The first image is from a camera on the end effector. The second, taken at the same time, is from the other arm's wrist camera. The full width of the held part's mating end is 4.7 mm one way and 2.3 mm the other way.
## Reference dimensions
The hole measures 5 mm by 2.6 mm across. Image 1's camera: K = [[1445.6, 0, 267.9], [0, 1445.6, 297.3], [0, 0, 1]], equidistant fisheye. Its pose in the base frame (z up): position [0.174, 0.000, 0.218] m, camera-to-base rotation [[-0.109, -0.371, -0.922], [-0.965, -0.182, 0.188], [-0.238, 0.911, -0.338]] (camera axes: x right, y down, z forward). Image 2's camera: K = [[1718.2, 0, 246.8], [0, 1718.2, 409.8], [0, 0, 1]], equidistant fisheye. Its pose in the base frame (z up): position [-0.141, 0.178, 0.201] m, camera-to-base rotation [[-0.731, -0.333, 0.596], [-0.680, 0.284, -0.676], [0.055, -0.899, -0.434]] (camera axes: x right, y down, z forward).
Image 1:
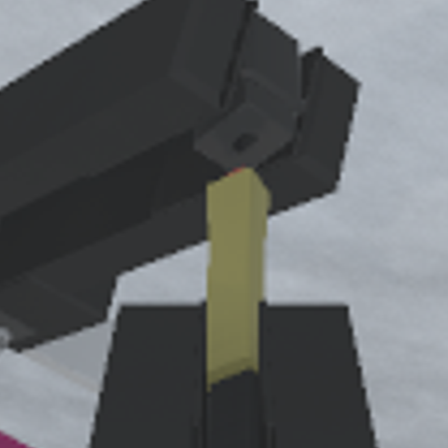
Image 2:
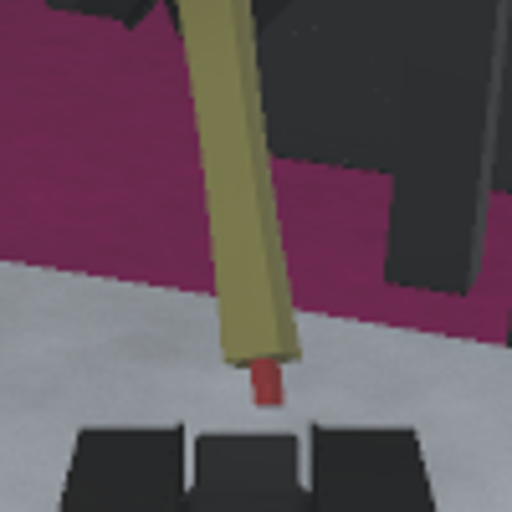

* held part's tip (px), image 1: (238, 174)
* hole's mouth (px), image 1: (243, 142)
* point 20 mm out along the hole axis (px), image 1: (244, 231)
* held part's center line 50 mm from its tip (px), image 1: (234, 381)
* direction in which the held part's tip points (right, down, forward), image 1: [-0.01, -0.62, 0.78]
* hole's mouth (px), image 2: (247, 433)
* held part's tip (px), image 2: (269, 405)
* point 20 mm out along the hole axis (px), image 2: (247, 250)
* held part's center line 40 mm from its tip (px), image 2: (220, 51)
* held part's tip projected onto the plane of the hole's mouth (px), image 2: (269, 434)
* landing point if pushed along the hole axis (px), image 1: (238, 161)

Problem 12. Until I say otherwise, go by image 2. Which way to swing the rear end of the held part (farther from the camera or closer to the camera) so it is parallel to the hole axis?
closer

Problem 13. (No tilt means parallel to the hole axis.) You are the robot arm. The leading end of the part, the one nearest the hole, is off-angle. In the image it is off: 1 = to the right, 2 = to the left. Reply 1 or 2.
1

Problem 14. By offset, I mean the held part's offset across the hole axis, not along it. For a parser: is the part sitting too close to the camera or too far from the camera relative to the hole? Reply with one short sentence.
It is too close to the camera.

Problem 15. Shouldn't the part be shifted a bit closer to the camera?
No

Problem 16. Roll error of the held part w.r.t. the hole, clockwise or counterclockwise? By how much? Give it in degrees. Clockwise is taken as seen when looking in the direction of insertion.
Unclear from this view: probably between 32° clockwise and 8° counterclockwise. A closer look or another angle would help.

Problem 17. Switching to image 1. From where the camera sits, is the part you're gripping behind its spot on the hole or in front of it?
Behind

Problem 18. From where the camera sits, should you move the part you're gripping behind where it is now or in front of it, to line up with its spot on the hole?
In front
